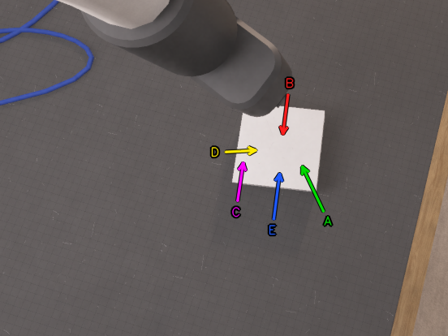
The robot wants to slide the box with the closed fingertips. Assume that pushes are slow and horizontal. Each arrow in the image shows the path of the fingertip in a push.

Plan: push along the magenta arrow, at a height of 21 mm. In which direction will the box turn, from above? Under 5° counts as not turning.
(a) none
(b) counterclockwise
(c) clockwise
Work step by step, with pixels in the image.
The push goes from (237, 200) to (243, 163).
In the image, it goes mostly up.
The center of mass is at (281, 148).
The push's line passes left of the center of mass.
Pushing up, left of the center of mass, turns it clockwise.
Answer: c
